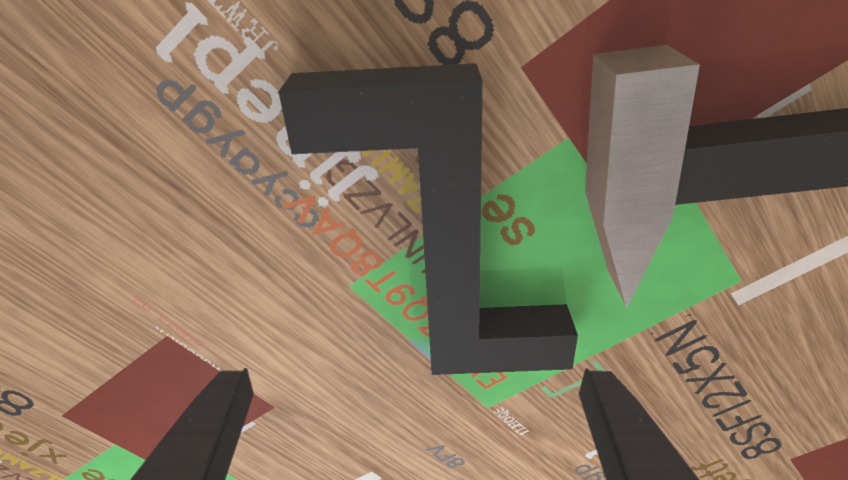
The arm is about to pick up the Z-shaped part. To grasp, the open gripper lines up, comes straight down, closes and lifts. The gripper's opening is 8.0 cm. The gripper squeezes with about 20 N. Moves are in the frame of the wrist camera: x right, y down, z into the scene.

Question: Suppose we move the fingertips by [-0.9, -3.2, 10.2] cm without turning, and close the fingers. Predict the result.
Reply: It's held firmly, and lifts cleanly.

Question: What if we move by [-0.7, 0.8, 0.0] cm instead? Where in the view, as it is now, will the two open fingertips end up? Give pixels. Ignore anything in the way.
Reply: [221, 415] and [552, 415]

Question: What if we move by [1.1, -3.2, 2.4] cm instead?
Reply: [318, 246] and [595, 247]

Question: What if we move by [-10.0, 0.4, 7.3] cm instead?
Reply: [54, 338] and [263, 338]

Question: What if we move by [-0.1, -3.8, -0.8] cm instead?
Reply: [233, 221] and [585, 223]

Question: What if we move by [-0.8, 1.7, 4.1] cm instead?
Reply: [268, 397] and [515, 398]

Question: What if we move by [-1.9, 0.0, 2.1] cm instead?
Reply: [208, 359] and [490, 359]

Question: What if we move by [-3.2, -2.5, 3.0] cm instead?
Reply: [177, 268] and [445, 269]
